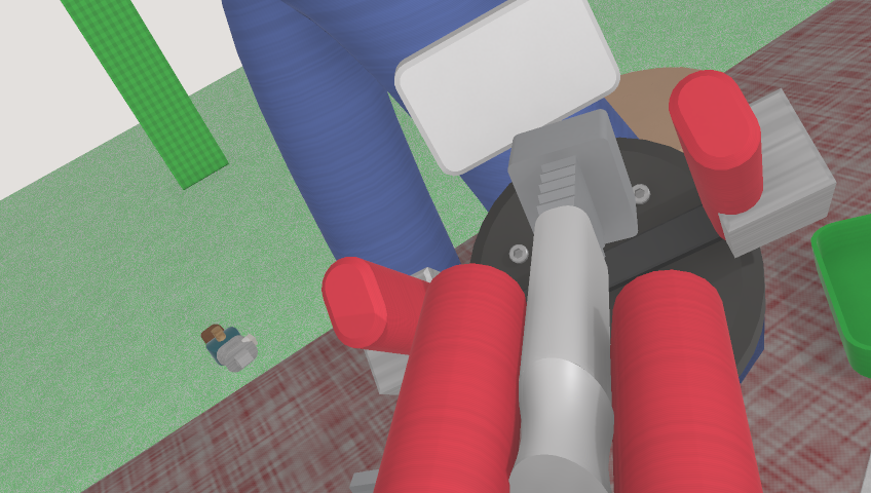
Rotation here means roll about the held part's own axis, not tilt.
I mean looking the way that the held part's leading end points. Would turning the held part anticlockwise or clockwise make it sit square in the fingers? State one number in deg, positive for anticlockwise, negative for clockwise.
-19
